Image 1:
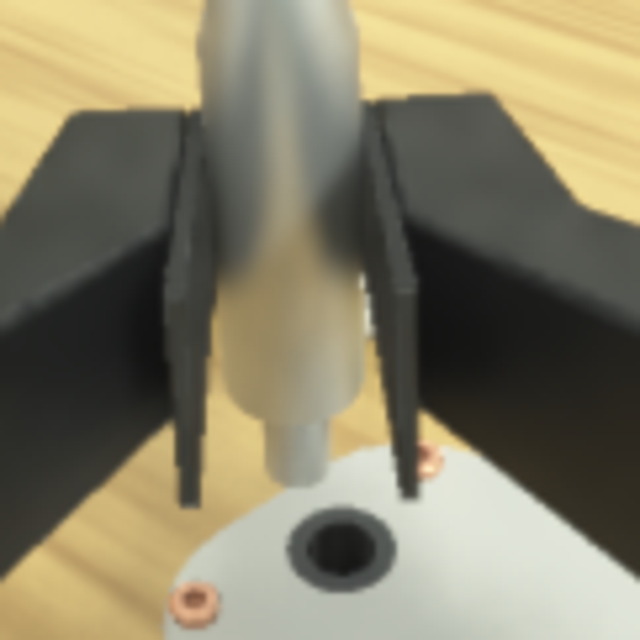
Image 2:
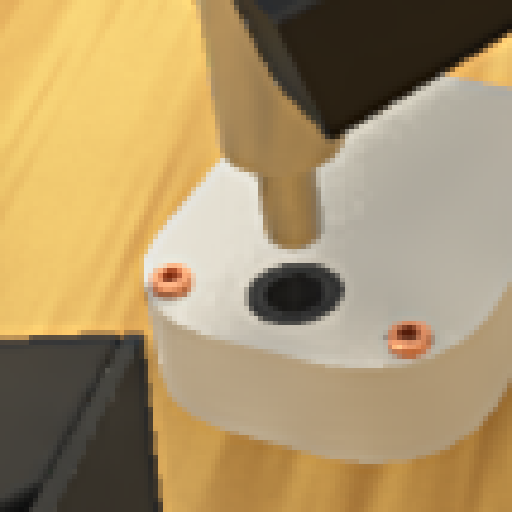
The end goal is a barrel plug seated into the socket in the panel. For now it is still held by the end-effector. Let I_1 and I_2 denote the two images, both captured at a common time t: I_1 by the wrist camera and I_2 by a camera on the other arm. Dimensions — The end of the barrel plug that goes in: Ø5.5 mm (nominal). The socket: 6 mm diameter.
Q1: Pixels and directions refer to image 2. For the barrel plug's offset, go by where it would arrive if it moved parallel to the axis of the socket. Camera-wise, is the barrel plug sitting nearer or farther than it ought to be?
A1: nearer
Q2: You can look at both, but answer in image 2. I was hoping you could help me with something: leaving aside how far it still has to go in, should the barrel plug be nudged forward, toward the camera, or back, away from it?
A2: back
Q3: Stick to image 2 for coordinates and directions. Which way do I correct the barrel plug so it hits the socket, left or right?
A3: left
